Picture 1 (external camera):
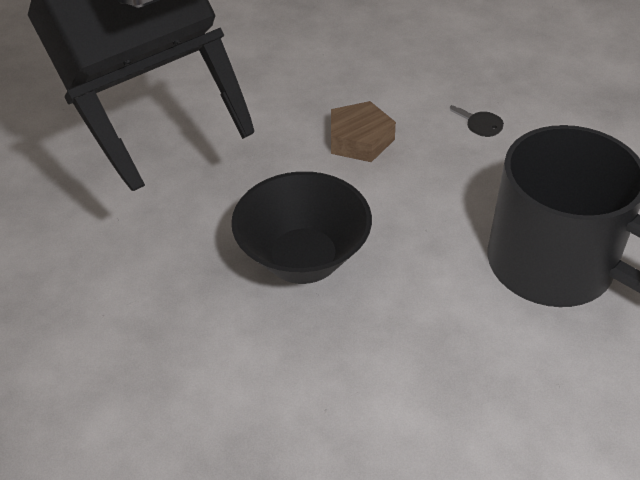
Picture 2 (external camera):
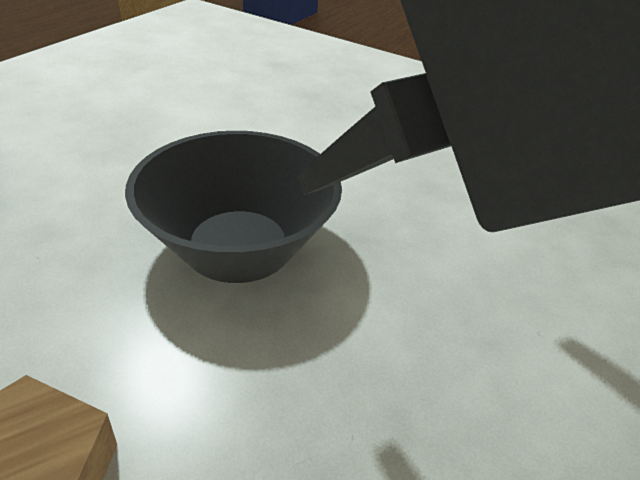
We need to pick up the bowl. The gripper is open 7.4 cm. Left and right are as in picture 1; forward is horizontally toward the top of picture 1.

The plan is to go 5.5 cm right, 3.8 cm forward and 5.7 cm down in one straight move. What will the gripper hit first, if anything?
Nothing
